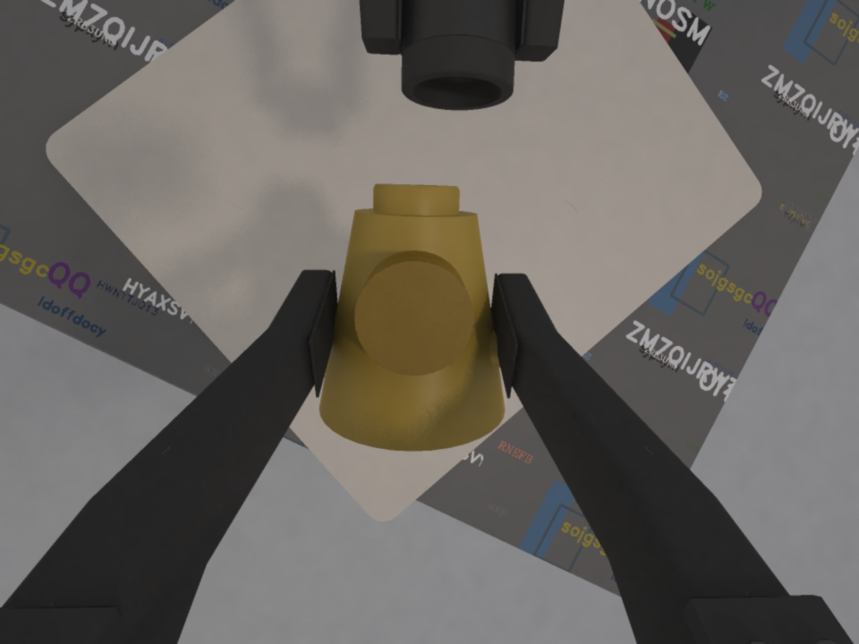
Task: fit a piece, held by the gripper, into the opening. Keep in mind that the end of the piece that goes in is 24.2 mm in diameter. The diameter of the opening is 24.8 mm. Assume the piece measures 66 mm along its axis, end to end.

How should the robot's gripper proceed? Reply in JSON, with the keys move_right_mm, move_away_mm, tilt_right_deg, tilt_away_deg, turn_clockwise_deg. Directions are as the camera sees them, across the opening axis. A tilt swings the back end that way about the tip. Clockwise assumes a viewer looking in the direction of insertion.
{"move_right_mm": 10.5, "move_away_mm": 2.0, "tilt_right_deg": 0, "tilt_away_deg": -9, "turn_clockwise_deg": 0}
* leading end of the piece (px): (416, 185)
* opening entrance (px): (457, 93)
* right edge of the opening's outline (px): (501, 94)
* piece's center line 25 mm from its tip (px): (415, 273)
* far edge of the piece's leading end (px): (418, 184)
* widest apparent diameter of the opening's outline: 89 px
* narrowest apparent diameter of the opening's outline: 31 px
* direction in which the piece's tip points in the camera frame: [0.03, -0.96, -0.28]
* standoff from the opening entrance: 25.3 mm
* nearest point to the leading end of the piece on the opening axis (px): (454, 187)
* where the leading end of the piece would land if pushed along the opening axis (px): (418, 89)
